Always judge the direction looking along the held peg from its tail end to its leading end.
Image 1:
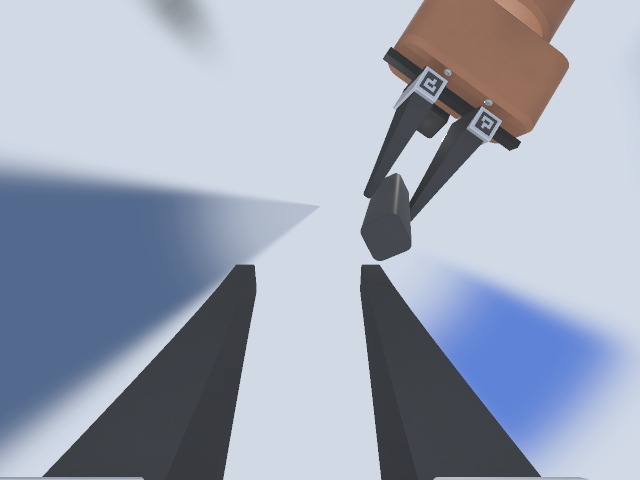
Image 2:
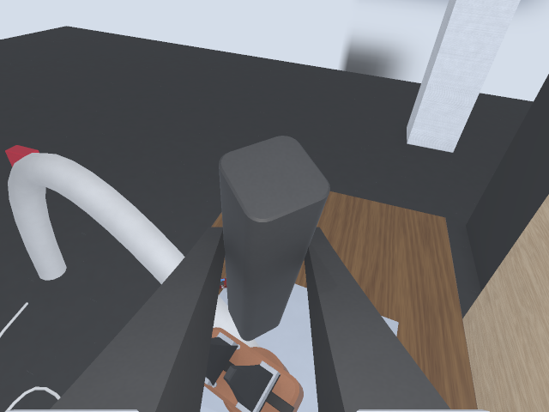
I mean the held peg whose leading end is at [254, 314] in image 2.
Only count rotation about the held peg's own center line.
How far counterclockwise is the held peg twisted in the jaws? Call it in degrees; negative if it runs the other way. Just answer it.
+28.4
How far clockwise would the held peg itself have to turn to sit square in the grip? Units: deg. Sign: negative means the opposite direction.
+28.4
